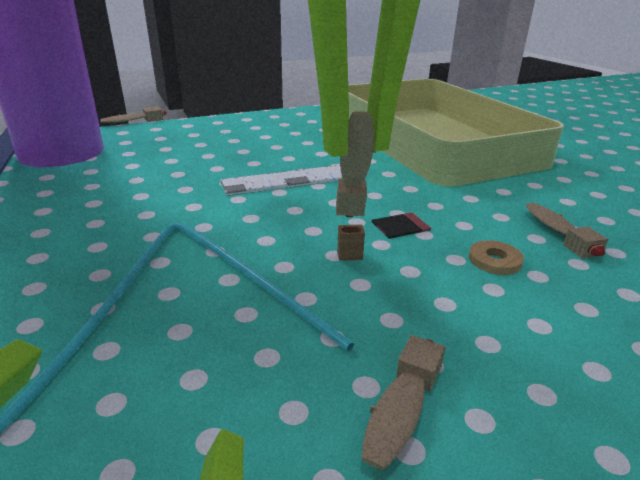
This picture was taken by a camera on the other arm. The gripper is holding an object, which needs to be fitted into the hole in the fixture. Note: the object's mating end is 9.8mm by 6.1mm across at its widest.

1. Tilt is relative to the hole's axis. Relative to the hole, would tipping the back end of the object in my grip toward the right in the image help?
No
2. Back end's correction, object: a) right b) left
b
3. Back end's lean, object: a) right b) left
a
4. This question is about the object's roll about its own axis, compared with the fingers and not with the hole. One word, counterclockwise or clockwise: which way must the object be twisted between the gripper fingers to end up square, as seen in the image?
counterclockwise
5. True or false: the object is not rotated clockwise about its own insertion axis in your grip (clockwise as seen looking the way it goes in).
False
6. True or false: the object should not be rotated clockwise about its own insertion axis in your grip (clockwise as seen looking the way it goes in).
True
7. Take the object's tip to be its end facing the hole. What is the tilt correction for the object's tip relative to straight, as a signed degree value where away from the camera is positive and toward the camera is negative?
-18°
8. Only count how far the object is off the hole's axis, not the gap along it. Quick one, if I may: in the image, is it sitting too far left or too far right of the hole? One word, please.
left
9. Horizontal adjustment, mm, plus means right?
2 mm
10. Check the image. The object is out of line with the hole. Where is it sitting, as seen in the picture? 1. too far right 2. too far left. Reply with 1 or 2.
2
